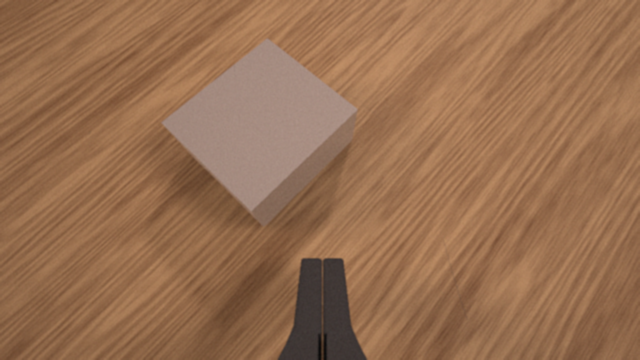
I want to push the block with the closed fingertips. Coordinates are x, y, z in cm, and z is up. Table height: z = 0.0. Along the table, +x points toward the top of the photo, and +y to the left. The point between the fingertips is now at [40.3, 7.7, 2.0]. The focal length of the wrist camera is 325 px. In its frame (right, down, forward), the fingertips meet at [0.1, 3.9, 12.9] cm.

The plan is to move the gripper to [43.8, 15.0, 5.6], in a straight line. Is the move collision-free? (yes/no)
yes

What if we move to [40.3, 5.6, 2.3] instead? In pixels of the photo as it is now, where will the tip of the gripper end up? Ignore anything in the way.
[376, 278]

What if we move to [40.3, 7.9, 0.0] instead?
[318, 281]

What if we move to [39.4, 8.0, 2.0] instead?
[313, 305]

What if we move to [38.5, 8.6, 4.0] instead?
[294, 335]

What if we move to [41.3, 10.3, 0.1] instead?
[266, 258]

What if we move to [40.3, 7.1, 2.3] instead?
[337, 278]
